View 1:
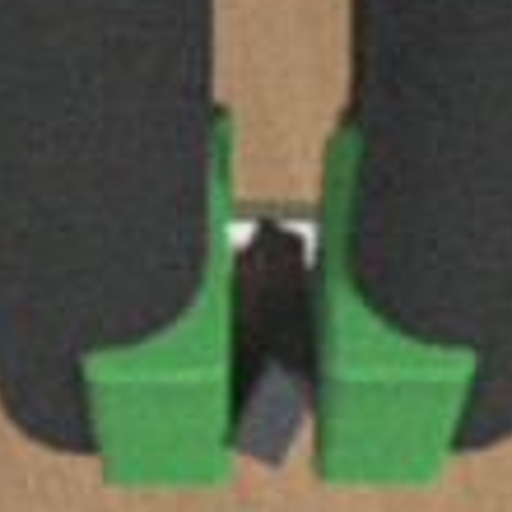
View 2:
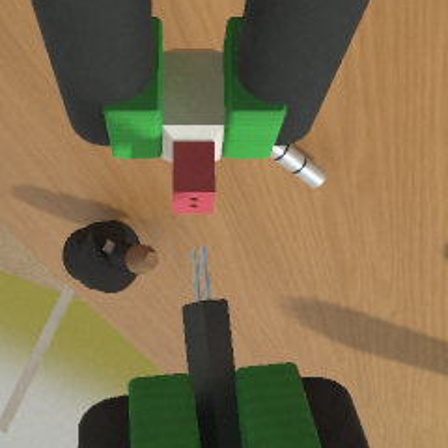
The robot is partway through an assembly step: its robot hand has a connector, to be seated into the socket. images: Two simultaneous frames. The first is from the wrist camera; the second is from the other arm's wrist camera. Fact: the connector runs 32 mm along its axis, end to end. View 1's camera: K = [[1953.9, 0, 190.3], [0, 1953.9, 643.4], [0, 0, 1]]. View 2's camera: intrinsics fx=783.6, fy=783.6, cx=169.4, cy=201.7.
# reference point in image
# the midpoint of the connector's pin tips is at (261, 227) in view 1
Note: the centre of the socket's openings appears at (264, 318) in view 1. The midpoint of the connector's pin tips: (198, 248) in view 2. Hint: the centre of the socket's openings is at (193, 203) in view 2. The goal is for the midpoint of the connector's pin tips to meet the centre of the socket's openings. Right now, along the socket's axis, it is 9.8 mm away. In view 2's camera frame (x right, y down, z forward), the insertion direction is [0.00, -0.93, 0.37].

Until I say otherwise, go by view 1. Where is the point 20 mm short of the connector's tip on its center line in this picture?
(268, 334)
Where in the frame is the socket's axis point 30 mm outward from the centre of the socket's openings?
(231, 414)
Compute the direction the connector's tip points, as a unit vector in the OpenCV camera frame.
[0.01, -0.52, 0.85]
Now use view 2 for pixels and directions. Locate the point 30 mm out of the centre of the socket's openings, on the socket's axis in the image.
(195, 413)
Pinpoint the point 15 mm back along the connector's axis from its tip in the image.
(210, 364)
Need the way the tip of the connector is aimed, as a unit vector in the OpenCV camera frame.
[-0.10, -0.98, 0.19]
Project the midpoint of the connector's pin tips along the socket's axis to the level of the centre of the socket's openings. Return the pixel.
(197, 180)
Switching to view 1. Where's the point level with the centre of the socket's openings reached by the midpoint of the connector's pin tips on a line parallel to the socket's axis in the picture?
(270, 206)
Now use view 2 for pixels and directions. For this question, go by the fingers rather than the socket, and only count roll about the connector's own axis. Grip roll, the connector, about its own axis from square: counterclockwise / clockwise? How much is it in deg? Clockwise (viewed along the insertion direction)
25° clockwise
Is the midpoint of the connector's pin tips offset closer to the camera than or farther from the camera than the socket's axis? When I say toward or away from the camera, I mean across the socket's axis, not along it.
closer
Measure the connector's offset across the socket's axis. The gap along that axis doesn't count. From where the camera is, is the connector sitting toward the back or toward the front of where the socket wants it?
front
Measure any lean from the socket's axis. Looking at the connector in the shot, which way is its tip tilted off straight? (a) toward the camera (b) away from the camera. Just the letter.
a
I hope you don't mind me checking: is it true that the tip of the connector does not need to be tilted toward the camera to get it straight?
Yes
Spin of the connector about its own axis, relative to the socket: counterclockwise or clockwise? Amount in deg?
25° clockwise
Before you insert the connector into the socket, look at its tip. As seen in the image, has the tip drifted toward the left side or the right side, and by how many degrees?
The left side, 5 degrees
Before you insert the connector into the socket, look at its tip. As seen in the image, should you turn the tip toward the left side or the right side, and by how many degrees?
The right side, 5 degrees
